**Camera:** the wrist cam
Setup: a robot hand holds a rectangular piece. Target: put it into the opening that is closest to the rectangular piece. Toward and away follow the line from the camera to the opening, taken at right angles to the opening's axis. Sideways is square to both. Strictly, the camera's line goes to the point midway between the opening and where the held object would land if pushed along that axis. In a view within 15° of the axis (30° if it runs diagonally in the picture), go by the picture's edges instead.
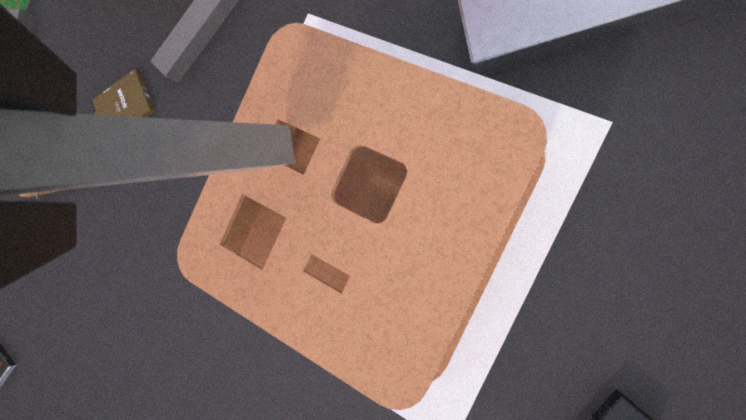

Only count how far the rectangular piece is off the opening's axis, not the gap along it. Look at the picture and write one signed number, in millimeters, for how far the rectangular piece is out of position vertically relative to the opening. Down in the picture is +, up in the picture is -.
+3 mm
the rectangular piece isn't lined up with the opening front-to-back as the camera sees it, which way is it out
forward, toward the camera
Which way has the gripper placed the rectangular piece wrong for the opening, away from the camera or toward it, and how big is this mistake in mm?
Toward the camera, 2 mm.
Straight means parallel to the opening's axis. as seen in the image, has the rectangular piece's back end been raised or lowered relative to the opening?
it's been lowered.
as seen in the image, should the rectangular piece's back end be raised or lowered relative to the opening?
it should be raised.
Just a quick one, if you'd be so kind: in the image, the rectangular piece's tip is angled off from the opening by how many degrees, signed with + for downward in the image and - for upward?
-12°
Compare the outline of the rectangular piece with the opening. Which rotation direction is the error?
Counterclockwise
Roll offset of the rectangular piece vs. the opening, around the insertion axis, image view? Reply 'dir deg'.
ccw 31
